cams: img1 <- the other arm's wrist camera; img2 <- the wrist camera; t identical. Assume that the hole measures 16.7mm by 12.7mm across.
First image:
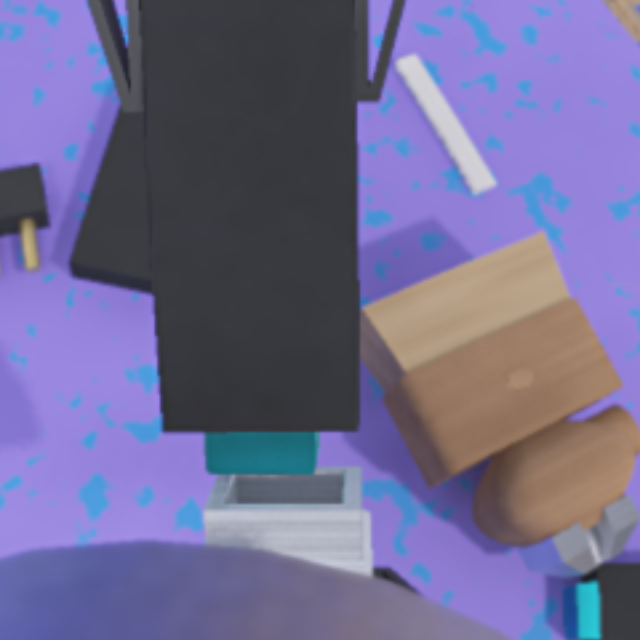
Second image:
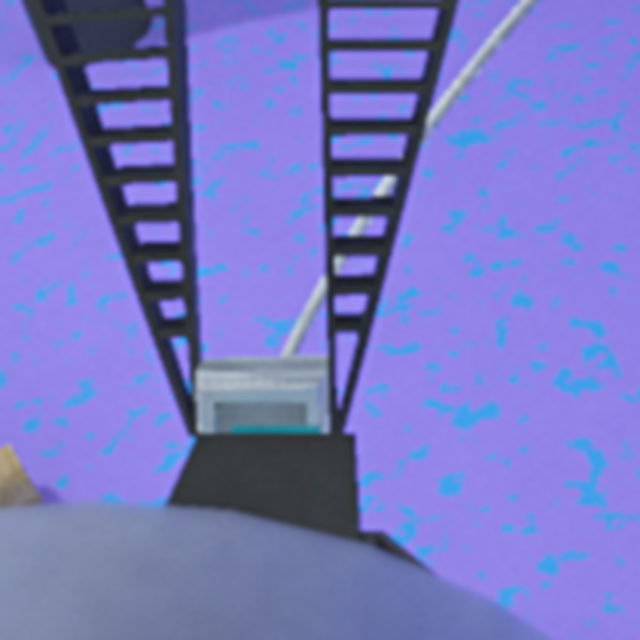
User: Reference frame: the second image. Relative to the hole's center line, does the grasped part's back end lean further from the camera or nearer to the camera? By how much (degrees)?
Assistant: 0°
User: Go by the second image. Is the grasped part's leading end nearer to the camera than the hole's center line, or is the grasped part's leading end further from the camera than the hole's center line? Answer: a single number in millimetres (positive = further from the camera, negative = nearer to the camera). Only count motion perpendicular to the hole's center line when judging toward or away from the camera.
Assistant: 2.0
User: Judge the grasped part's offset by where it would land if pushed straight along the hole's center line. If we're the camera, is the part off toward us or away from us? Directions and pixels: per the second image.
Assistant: away from us
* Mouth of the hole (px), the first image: (286,486)
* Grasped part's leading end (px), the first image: (264,460)
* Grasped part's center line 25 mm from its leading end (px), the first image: (258,294)
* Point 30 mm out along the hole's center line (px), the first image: (280,283)
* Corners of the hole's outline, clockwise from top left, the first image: (235,472), (344,471), (342,503), (224,503)
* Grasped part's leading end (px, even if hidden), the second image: (278,455)
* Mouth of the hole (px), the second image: (260,436)
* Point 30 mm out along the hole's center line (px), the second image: (247,486)
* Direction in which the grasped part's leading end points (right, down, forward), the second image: [0.02, -0.29, 0.96]
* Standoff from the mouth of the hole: 3.0 mm
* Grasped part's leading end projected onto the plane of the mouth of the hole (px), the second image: (278,450)
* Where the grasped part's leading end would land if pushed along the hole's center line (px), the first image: (265,480)
